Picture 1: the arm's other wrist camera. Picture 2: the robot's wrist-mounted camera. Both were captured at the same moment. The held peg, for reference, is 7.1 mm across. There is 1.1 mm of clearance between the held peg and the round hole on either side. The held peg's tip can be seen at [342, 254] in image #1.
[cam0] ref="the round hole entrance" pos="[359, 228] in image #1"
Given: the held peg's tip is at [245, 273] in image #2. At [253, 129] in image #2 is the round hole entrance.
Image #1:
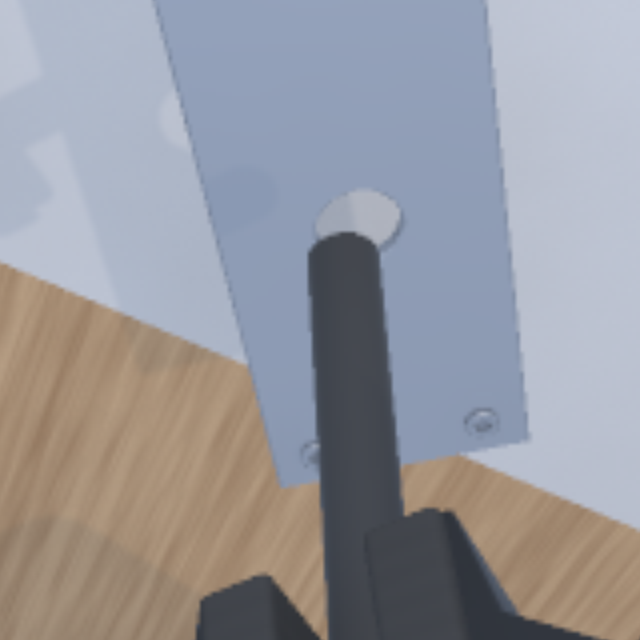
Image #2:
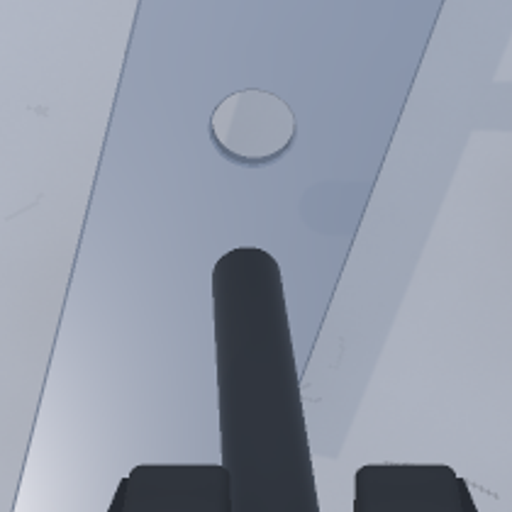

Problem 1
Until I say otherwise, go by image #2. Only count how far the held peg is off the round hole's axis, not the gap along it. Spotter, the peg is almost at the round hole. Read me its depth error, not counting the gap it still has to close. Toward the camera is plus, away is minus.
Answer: -8.9 mm
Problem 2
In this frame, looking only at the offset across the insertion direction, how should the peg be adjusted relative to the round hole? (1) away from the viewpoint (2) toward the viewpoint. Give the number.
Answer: 2
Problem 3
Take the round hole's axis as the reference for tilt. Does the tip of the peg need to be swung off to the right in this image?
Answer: Yes.
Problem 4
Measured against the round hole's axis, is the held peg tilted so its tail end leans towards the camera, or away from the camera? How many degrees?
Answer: towards, 4 degrees
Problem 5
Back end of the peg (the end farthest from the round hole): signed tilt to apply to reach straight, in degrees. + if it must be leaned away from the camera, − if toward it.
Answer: 4°
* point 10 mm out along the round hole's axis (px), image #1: [370, 284]
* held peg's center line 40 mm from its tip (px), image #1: [367, 582]
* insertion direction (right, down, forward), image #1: [-0.01, -0.73, 0.68]
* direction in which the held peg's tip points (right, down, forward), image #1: [0.03, -0.80, 0.60]
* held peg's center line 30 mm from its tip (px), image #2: [266, 465]
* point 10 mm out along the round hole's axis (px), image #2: [250, 172]
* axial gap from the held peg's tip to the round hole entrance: 15.4 mm
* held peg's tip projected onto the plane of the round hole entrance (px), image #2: [250, 198]
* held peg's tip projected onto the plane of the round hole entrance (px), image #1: [327, 166]
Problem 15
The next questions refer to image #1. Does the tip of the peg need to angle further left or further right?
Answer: Further left
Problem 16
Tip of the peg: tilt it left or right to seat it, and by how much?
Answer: Left by 4°
